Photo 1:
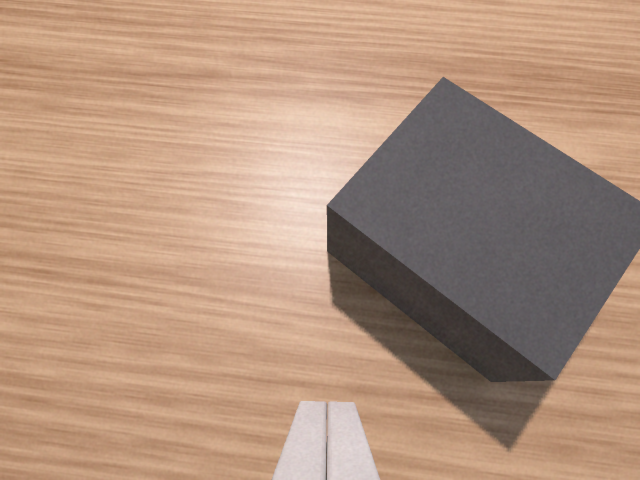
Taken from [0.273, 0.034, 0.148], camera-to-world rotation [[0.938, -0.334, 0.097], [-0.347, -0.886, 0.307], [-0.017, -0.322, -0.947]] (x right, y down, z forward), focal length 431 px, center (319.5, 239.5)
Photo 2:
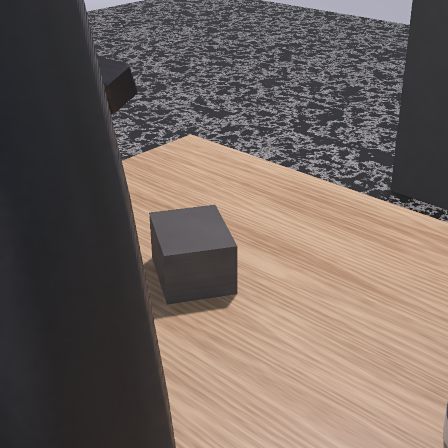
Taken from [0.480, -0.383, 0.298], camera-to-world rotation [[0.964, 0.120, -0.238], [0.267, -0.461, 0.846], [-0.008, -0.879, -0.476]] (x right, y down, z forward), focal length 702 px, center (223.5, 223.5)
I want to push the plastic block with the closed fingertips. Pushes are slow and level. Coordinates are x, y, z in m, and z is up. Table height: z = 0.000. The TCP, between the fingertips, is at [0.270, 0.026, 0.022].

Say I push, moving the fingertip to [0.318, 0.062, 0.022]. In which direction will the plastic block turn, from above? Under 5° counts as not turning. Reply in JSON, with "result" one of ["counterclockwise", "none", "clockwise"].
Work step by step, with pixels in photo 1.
The push goes from [327, 417] to [432, 239].
In photo 1, it goes mostly up.
The center of mass is at [468, 235].
The push's line passes left of the center of mass.
Pushing up, left of the center of mass, turns it clockwise.
Answer: {"result": "clockwise"}
